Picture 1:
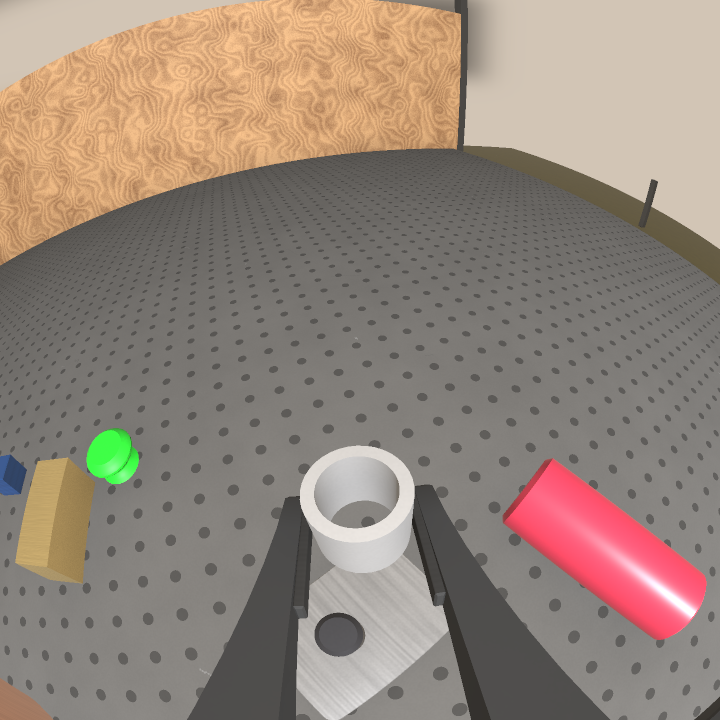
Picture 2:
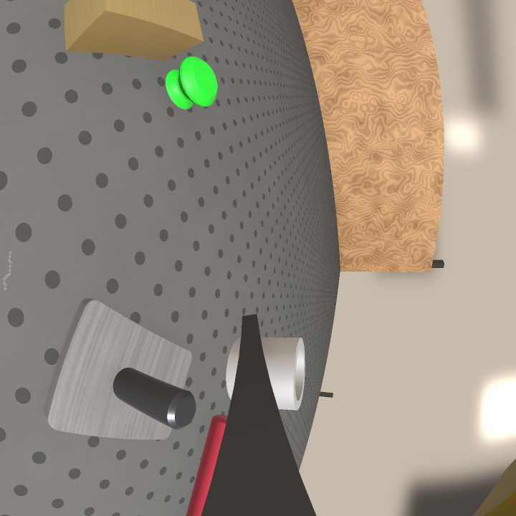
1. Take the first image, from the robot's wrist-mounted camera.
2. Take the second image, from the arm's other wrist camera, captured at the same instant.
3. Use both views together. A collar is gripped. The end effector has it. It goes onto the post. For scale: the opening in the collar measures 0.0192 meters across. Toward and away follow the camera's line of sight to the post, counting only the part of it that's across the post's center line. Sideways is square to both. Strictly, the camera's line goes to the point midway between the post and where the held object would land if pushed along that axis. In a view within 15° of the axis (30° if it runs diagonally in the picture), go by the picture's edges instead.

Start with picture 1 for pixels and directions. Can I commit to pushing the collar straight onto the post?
Not yet. Swing the collar's rear end 2 deg right and 7 deg toward the bottom of the picture, pivoting on its leading end. Shift the collar 6.4 mm left and 29.3 mm toward the bottom of the picture. Then push it straight on.
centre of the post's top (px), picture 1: (338, 634)
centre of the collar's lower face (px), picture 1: (363, 530)
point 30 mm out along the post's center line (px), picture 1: (322, 632)
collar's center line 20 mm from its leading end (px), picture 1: (357, 494)
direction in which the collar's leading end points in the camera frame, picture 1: [0.08, 0.79, 0.60]
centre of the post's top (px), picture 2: (185, 411)
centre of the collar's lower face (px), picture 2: (240, 370)
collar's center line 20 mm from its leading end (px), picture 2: (294, 373)
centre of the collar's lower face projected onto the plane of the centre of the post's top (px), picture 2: (236, 369)
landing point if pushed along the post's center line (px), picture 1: (363, 531)
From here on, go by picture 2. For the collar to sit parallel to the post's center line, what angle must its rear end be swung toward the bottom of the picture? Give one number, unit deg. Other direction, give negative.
7
